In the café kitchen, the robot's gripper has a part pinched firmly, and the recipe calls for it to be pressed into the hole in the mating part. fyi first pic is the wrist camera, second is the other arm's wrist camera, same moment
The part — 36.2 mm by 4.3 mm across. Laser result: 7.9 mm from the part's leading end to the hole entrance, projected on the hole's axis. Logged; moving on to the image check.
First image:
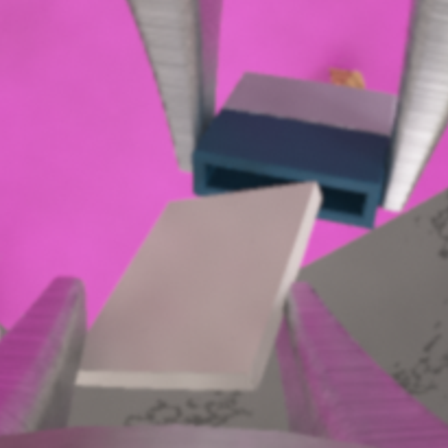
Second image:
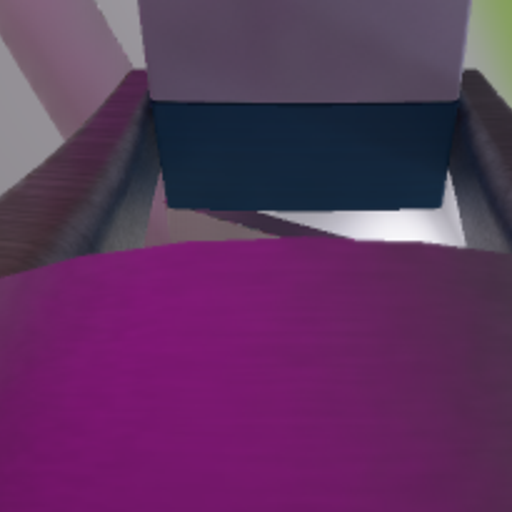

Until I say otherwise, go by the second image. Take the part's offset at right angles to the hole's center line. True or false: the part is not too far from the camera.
True
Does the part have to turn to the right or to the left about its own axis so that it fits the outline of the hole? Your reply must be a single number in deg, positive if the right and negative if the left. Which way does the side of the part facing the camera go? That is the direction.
+21
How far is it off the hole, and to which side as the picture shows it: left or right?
7.6 mm to the left
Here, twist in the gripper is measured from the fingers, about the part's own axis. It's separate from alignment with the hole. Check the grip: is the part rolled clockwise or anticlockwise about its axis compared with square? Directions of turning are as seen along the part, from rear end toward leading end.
anticlockwise
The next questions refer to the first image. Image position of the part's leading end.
(242, 199)
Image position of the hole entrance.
(282, 191)
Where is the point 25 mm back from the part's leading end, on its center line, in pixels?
(207, 271)
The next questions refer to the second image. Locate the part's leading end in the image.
(260, 221)
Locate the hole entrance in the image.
(304, 184)
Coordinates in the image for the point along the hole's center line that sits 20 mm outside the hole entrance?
(304, 259)
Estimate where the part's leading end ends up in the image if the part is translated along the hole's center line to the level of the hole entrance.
(259, 190)
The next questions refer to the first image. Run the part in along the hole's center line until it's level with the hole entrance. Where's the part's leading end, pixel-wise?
(251, 180)
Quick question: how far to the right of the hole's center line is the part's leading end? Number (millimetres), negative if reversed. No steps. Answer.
-7.7
